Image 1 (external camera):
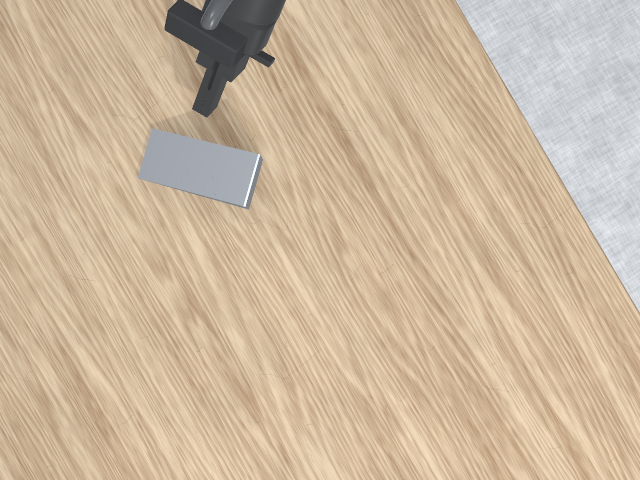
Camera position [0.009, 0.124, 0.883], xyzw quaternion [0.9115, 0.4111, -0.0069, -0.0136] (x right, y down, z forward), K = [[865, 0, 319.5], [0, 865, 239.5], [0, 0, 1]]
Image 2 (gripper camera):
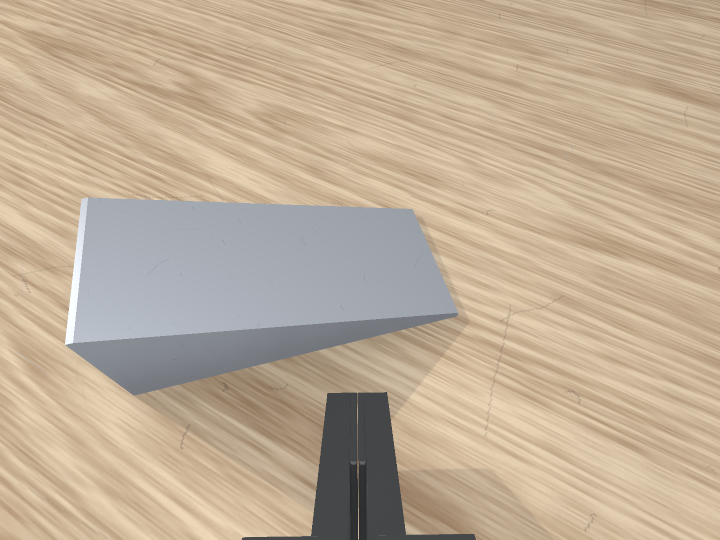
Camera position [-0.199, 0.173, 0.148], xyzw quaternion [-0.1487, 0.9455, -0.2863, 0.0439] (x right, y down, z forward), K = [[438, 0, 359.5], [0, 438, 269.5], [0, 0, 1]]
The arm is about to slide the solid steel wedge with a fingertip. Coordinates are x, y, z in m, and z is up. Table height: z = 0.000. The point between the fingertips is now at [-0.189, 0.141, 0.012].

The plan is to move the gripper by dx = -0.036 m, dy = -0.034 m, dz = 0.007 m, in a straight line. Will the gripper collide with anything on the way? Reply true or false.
false
